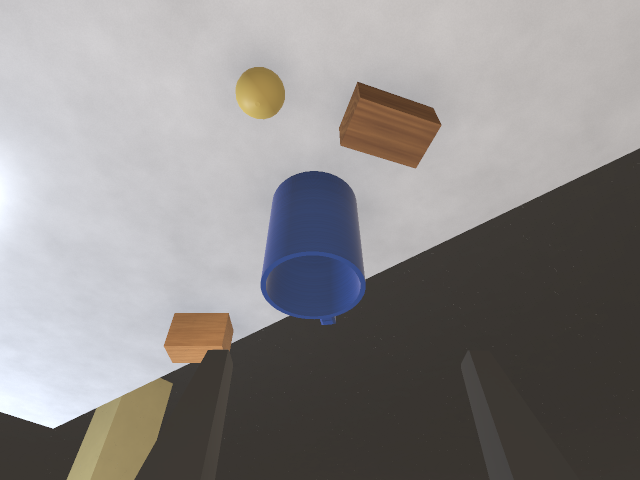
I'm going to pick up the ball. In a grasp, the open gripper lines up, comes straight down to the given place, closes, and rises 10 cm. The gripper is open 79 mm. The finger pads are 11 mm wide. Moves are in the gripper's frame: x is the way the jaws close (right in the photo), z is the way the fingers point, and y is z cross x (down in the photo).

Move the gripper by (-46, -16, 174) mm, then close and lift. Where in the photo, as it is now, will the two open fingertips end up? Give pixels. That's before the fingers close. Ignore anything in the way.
(200, 95) and (324, 95)

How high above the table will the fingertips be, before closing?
15 mm

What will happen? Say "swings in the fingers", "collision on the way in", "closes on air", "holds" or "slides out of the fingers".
holds
